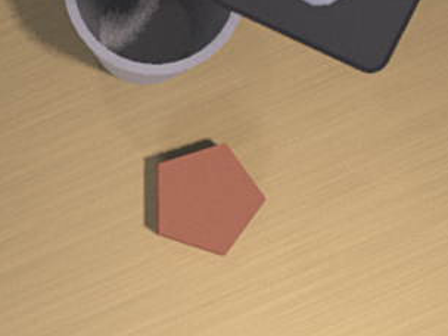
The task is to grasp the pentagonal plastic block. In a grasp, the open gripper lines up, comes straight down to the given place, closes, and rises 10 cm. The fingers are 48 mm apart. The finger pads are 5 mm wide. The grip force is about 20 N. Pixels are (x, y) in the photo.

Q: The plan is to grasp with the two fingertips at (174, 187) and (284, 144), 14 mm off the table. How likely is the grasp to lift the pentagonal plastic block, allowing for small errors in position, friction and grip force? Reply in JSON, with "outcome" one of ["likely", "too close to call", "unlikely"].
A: {"outcome": "unlikely"}
